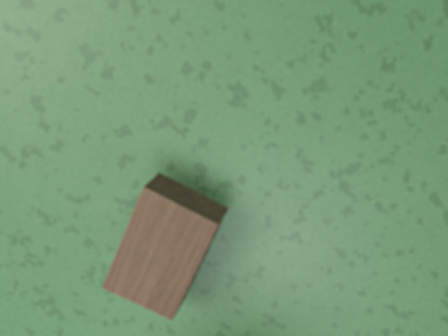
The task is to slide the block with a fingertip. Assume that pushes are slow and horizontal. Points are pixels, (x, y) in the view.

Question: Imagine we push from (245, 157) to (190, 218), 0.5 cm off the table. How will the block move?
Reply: It slides along with almost no turn.
